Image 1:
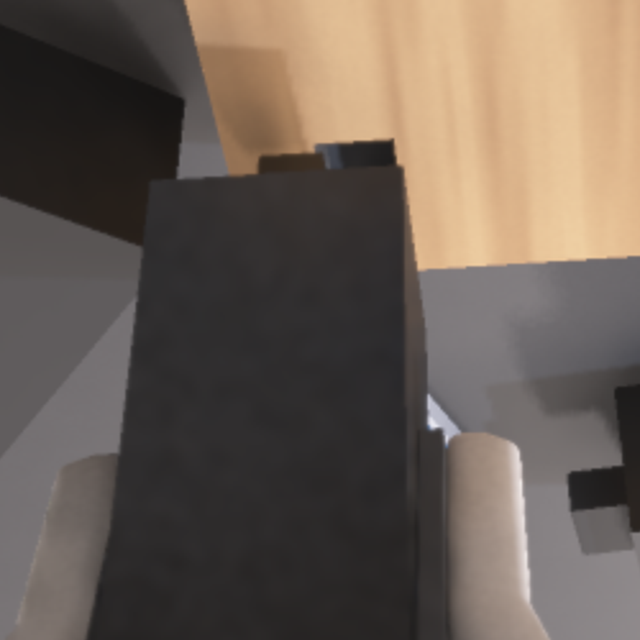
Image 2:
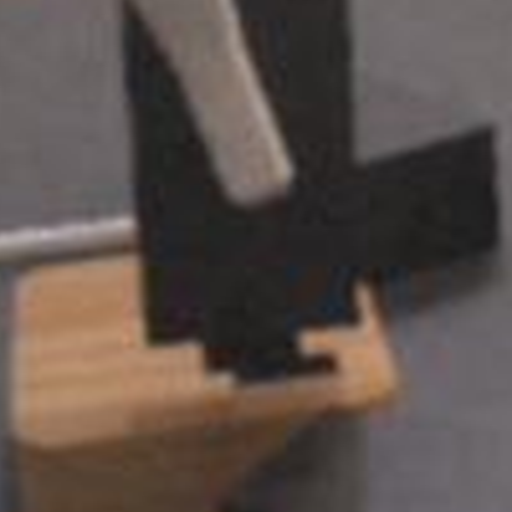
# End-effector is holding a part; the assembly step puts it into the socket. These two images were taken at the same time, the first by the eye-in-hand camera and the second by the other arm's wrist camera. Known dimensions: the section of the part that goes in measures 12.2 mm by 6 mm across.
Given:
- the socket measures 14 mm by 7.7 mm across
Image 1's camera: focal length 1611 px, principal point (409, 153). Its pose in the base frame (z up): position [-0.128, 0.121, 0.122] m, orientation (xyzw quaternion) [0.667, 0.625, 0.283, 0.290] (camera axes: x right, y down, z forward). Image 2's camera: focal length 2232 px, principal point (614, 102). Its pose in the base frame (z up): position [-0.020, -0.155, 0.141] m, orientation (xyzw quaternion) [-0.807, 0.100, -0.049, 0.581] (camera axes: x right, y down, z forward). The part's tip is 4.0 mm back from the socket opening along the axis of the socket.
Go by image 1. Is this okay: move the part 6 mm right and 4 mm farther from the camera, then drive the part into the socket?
No. Tilt the part's rear end 2° closer to the camera, pivoting on its tip. Then make that move, and slide it straight in.

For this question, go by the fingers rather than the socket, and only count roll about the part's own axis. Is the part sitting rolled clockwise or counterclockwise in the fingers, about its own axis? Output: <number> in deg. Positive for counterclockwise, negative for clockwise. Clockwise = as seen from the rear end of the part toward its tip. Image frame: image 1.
0
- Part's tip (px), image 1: (300, 192)
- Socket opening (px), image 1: (361, 189)
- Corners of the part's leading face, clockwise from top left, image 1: (260, 155), (322, 151), (337, 228), (279, 231)
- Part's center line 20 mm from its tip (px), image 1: (292, 373)
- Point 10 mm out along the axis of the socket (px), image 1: (360, 269)
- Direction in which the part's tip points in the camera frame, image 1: [-0.01, -0.77, 0.64]
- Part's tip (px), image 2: (250, 362)
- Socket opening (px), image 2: (285, 368)
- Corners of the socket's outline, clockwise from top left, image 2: (228, 364), (335, 349), (343, 373), (234, 389)
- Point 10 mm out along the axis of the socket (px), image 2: (279, 297)
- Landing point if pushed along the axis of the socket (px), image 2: (253, 391)
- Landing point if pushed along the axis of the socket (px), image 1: (301, 161)
